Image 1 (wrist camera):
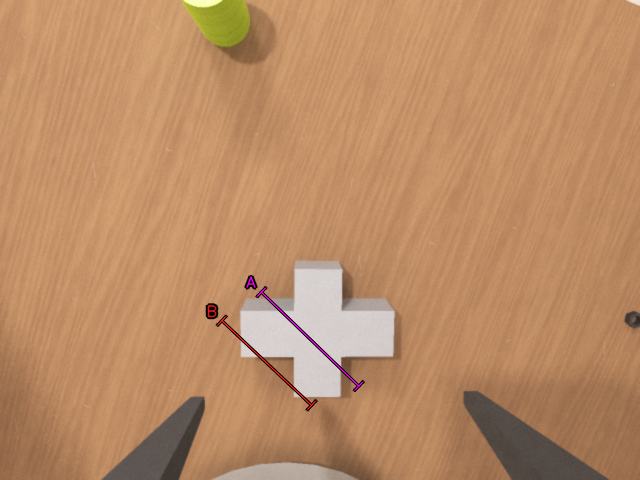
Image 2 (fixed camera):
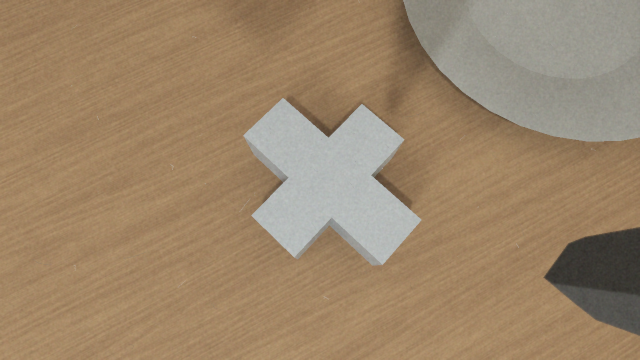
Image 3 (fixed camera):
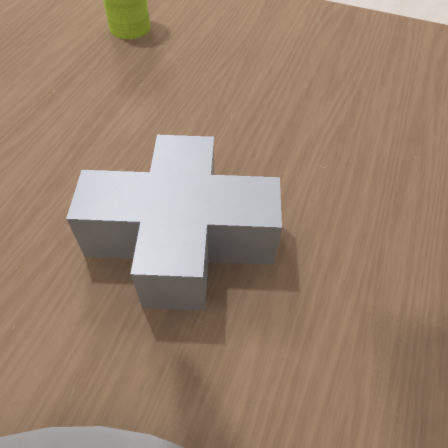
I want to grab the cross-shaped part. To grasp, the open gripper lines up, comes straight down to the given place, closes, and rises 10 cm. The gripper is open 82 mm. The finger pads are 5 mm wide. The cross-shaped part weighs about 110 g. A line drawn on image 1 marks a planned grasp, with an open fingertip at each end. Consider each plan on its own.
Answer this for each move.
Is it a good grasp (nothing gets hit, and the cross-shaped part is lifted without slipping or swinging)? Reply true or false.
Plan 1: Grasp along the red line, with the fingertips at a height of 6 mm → false
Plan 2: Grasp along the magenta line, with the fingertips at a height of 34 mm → false
